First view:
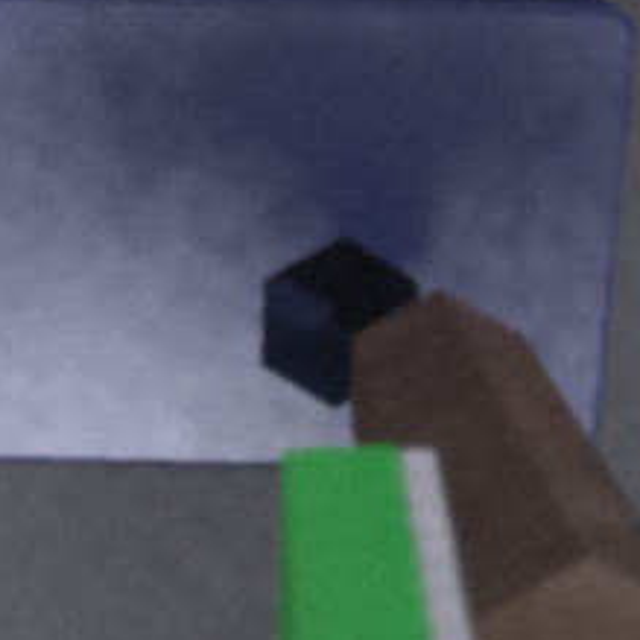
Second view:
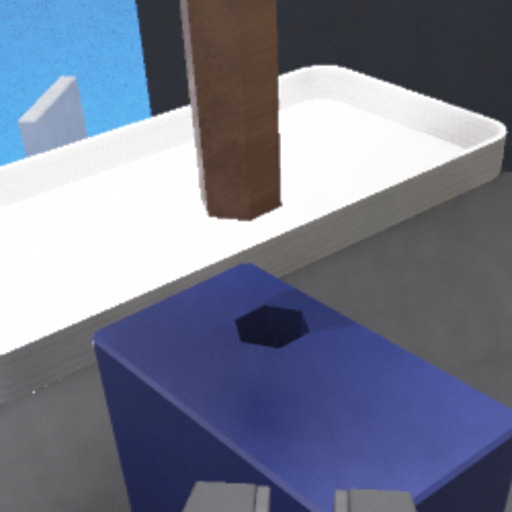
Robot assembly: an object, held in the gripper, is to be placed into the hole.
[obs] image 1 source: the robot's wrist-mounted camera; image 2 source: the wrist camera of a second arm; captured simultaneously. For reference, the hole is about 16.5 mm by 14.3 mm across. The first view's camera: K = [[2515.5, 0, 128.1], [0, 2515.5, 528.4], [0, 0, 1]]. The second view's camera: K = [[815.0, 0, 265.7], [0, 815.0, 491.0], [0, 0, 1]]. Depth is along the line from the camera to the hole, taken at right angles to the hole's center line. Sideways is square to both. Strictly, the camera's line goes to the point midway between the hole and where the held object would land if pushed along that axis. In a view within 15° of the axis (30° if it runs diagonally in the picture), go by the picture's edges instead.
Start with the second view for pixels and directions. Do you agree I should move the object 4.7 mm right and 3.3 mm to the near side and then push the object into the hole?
No. Roll the object 3 degrees clockwise, as seen from its rear end. Then make that move, and slide it straight in.
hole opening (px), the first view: (339, 324)
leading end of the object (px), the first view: (436, 383)
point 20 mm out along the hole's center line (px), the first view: (361, 383)
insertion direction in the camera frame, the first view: [-0.02, -0.33, 0.94]
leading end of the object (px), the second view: (240, 202)
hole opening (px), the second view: (271, 326)
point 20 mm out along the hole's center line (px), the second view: (267, 235)
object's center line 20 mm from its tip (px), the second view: (233, 89)
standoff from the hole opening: 25.2 mm
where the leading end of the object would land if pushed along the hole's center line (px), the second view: (248, 318)
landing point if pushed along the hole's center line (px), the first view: (400, 307)
